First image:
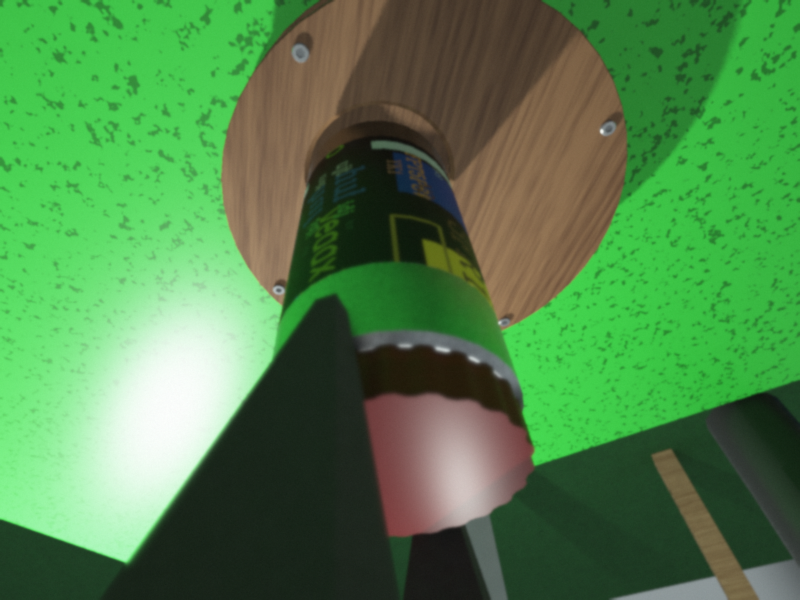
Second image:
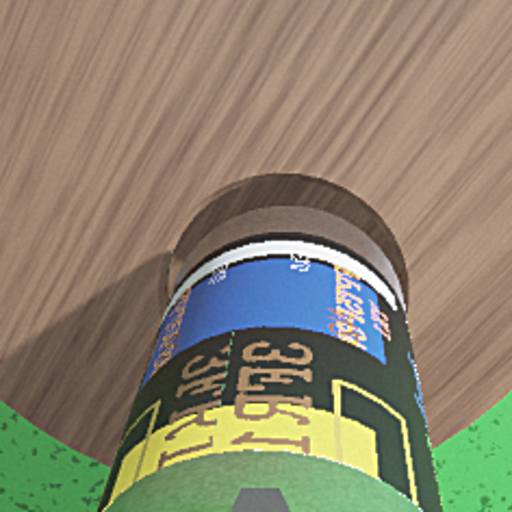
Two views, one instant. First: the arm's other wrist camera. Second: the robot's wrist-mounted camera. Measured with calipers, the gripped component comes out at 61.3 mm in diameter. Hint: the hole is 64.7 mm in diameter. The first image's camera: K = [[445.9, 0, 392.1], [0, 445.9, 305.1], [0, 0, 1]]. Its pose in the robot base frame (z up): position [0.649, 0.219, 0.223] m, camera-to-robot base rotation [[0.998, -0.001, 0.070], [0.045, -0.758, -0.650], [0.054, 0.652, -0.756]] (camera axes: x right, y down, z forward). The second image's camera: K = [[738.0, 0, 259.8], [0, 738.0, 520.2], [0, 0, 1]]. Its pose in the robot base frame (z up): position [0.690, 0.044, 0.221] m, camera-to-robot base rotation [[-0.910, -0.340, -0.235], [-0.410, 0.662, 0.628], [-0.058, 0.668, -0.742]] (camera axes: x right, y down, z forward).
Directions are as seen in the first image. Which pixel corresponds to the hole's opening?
[380, 179]

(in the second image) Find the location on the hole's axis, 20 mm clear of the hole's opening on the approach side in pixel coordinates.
[279, 340]

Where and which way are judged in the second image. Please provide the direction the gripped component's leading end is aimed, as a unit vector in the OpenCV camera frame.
[0.06, -0.67, 0.74]

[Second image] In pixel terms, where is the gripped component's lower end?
[286, 321]

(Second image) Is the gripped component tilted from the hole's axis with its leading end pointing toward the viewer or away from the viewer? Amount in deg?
0°

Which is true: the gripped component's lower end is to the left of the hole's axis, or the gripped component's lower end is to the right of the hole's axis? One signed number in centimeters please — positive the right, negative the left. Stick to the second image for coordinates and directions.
0.1

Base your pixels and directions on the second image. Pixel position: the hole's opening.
[282, 304]

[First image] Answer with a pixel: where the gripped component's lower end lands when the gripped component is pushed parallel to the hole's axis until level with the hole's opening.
[377, 180]

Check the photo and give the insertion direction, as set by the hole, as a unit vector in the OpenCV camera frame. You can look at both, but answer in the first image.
[-0.05, -0.65, 0.76]

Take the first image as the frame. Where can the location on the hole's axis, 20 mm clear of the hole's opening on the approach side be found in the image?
[381, 200]

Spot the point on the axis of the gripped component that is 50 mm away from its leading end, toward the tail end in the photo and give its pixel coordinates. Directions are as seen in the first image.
[382, 253]

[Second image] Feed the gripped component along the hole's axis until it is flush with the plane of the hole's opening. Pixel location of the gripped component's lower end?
[287, 305]

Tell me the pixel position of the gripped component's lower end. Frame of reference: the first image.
[377, 190]

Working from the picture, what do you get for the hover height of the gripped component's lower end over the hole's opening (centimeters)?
1.0 cm

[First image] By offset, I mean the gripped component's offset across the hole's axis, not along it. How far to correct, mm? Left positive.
-1 mm
